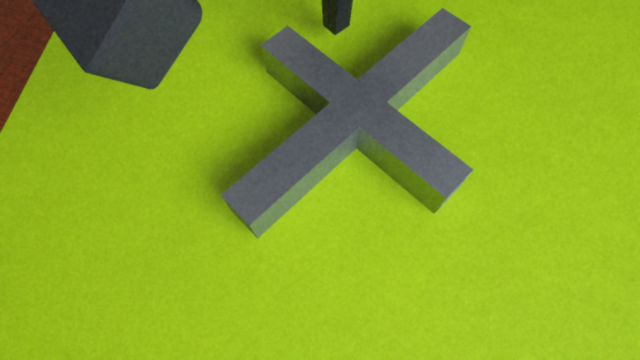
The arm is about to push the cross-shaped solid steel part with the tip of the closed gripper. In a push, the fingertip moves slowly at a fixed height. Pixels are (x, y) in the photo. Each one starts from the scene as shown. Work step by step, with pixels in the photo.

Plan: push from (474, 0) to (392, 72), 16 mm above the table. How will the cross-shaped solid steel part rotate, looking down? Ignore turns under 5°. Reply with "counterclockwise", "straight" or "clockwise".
Center of mass: (356, 114)
Looking along the push, its line passes 3 mm right of the center of mass.
That leaves almost no lever to turn it.
Answer: straight

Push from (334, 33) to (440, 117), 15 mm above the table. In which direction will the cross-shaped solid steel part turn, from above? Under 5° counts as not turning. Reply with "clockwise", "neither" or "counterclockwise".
Center of mass: (356, 114)
Looking along the push, its line passes 26 mm left of the center of mass.
Pushing on the left turns it clockwise.
Answer: clockwise
